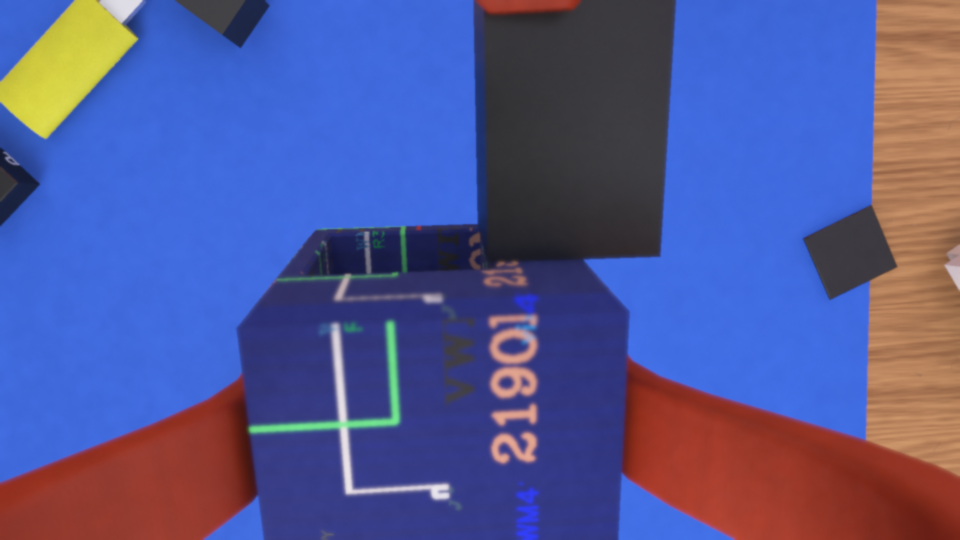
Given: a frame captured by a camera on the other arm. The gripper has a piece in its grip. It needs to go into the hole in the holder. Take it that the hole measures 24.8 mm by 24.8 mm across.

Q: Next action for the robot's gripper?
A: Shift the piece 24 mm to the left and 3 mm nearer to the camera. Then guide it straight in.
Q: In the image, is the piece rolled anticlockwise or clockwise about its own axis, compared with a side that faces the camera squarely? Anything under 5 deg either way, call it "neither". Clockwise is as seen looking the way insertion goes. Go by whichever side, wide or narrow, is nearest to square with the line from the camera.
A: anticlockwise
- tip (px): (559, 240)
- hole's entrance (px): (403, 248)
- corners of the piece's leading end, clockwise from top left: (477, 226), (615, 222), (660, 256), (487, 262)
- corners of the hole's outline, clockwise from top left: (330, 233), (479, 228), (494, 268), (303, 275)
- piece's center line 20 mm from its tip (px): (561, 105)
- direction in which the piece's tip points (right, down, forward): [0.02, 0.96, 0.28]
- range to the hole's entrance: 9.8 cm
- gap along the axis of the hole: 0 mm
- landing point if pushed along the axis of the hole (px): (559, 241)
